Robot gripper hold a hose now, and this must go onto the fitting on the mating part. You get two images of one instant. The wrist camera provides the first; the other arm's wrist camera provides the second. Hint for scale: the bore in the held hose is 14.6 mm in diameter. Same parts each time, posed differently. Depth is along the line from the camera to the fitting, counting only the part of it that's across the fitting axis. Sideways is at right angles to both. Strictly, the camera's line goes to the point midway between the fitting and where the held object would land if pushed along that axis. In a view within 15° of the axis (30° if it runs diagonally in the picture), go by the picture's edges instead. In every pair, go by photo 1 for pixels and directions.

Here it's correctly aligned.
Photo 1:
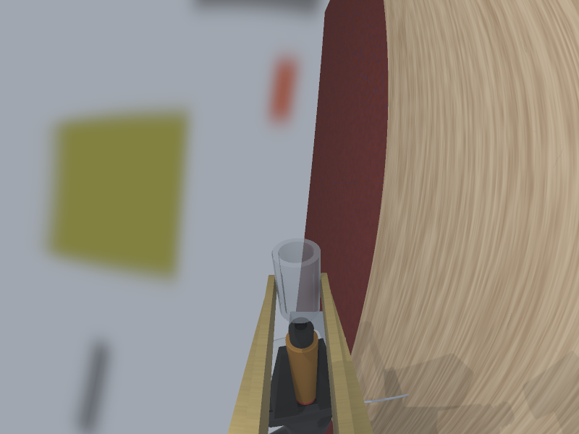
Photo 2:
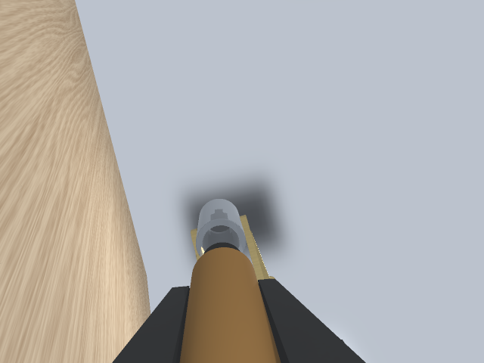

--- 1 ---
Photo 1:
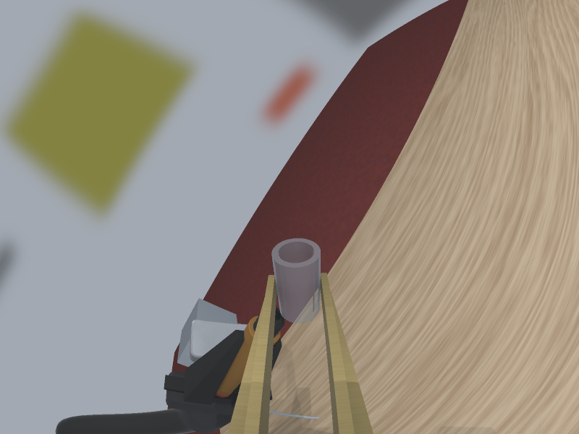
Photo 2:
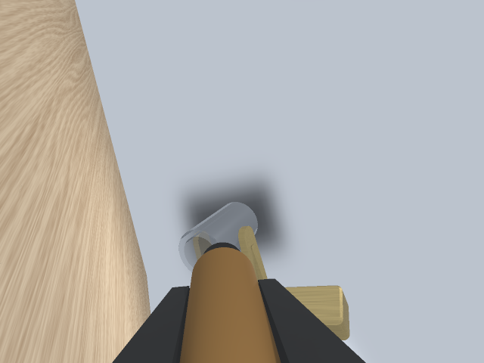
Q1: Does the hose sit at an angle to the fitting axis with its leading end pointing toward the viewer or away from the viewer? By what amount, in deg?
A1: 15° away
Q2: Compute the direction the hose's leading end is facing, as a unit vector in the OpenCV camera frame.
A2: [0.06, 0.88, 0.47]

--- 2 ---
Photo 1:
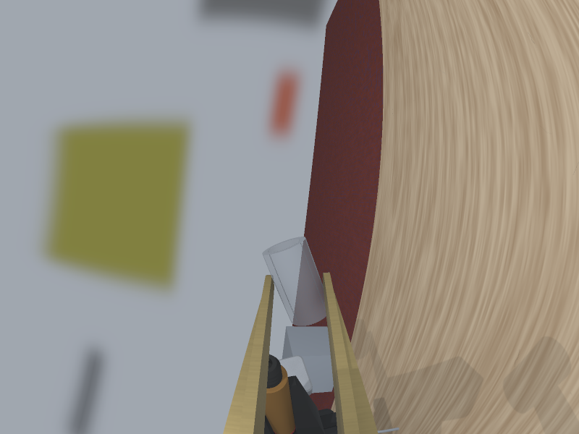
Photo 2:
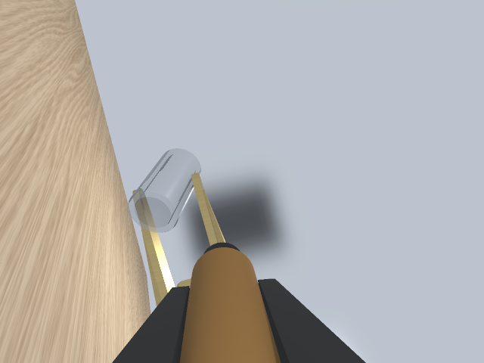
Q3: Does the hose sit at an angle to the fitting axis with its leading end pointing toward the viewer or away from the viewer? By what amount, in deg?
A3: 20° toward
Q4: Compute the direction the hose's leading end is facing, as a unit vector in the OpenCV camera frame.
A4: [0.34, 0.93, 0.10]

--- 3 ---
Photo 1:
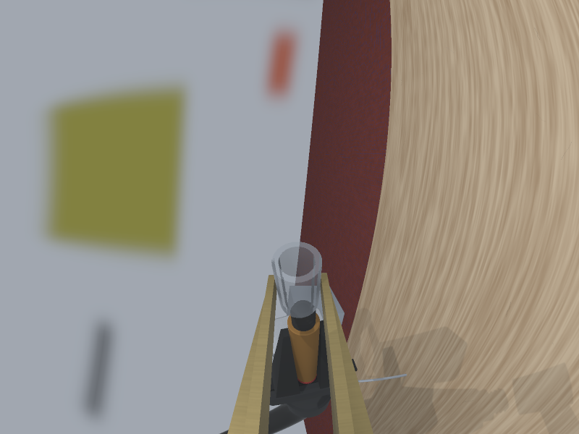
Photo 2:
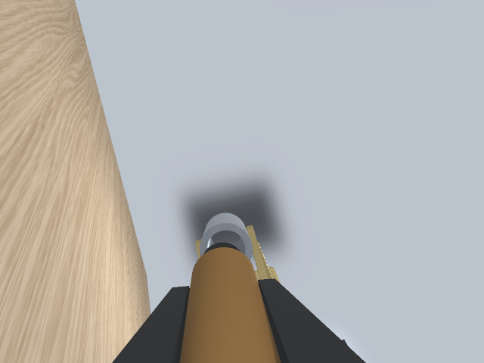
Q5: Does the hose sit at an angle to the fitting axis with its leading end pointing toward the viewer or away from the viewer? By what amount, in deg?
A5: 9° away
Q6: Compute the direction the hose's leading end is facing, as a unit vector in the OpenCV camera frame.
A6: [0.05, 0.72, 0.69]

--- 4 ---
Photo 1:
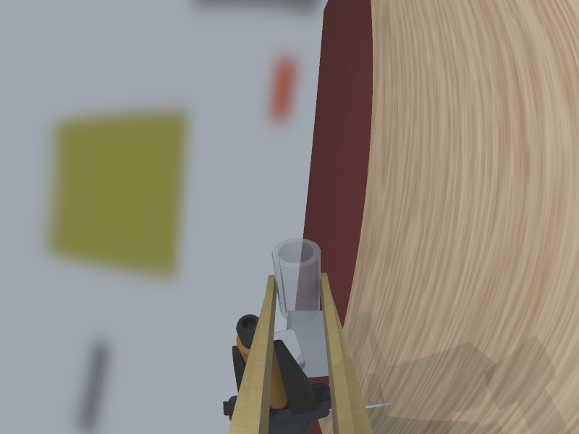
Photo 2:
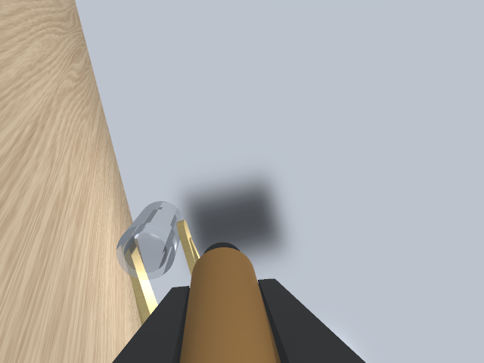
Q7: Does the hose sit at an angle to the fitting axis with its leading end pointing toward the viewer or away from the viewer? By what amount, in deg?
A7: 0°
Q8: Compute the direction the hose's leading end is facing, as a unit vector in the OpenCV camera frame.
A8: [0.06, 0.88, 0.48]

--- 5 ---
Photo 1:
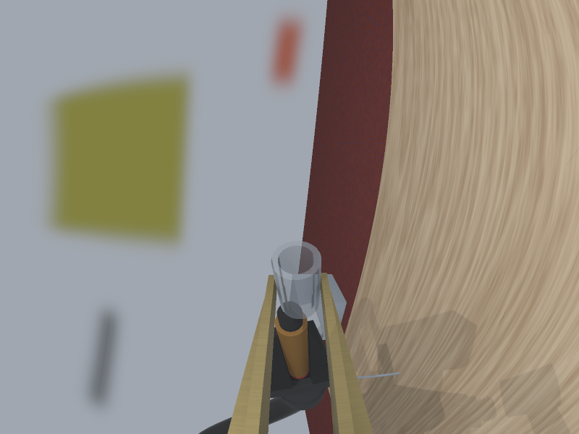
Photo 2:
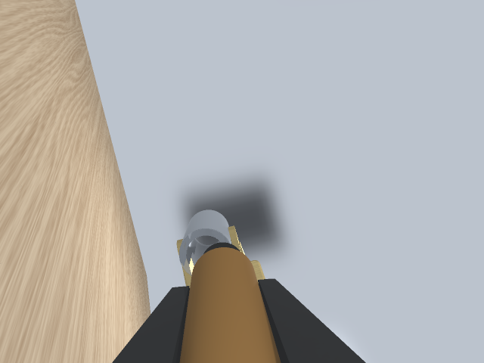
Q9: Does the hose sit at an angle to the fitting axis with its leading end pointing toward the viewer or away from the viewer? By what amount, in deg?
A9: 4° away
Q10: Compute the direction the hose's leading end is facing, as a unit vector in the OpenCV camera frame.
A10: [0.06, 0.75, 0.66]
